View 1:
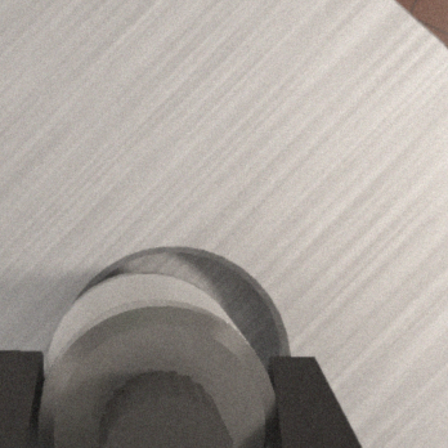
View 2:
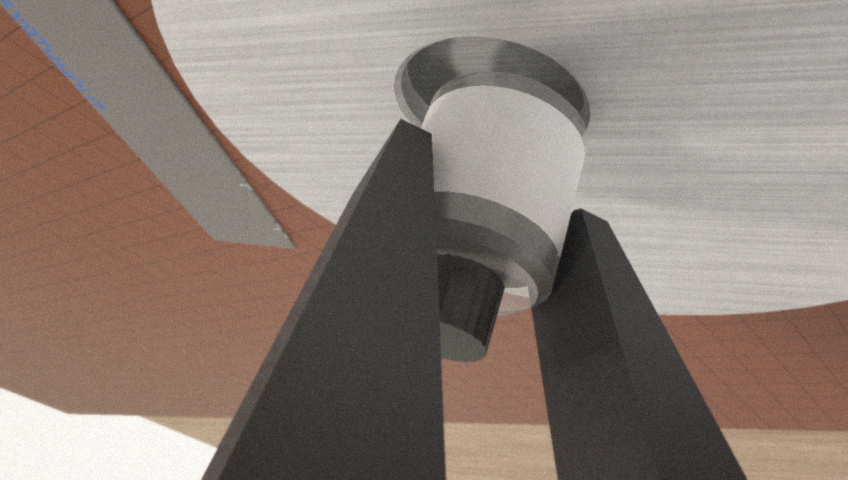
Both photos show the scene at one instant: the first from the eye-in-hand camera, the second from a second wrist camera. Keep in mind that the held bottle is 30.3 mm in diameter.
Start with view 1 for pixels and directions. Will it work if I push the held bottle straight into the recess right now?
Not yet. Swing the held bottle's tail end 4° left, pivoting on its leading end. Move the held bottle 4.6 mm right. Then slide it straight in.
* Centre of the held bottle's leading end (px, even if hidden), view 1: [144, 365]
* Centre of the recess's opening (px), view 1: [173, 363]
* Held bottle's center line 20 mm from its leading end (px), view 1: [152, 399]
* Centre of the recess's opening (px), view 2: [489, 106]
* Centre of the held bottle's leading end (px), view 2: [509, 121]
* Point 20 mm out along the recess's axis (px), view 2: [468, 195]
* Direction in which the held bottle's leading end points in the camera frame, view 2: [0.29, -0.83, 0.47]
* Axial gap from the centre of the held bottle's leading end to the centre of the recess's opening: 1.1 mm
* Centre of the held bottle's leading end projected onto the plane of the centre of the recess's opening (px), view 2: [510, 116]
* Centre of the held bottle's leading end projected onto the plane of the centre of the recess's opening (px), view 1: [144, 363]
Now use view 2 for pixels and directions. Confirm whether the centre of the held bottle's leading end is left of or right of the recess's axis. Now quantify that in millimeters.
4.2 mm right
